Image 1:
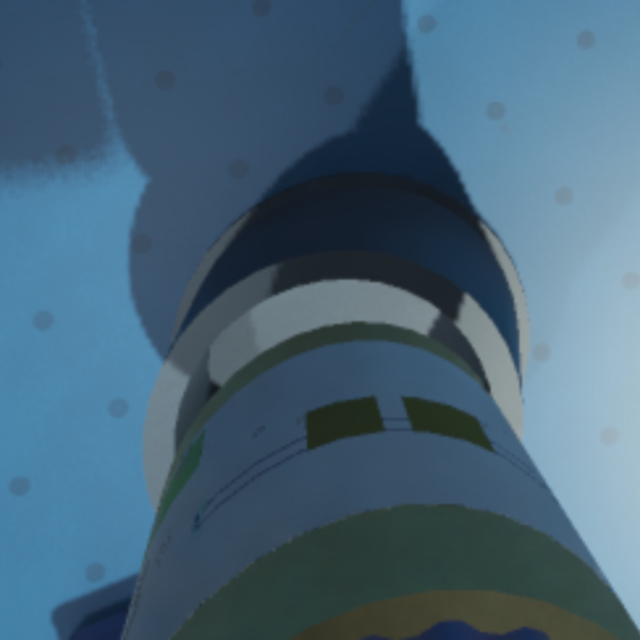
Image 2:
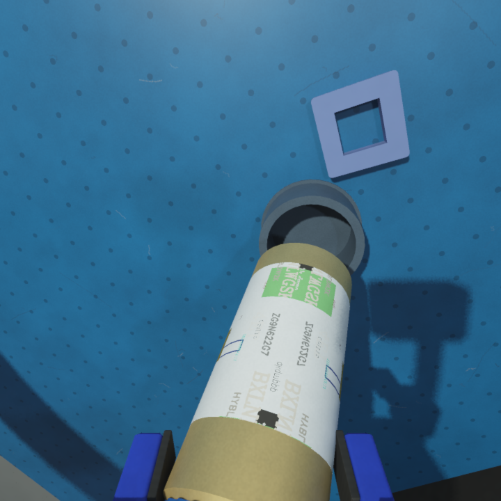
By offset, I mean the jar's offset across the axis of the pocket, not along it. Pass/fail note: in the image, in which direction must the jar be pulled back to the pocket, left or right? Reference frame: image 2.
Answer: Right

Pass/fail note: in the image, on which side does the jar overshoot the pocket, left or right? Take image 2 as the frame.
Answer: Left

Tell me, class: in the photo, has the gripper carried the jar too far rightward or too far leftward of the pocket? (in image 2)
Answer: It has carried it too far leftward.

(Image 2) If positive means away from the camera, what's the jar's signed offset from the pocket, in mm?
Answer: +4.9 mm

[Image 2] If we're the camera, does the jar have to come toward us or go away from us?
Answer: toward us

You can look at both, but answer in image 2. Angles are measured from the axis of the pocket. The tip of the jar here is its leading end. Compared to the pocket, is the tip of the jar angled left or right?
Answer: Right.

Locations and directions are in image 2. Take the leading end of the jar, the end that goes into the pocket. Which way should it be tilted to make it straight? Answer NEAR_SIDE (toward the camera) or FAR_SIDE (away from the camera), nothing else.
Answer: FAR_SIDE

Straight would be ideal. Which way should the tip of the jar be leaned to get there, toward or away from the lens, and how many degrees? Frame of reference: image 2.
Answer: Away from the lens, 15°

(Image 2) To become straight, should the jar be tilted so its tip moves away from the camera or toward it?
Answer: It should be tilted so its tip moves away from the camera.
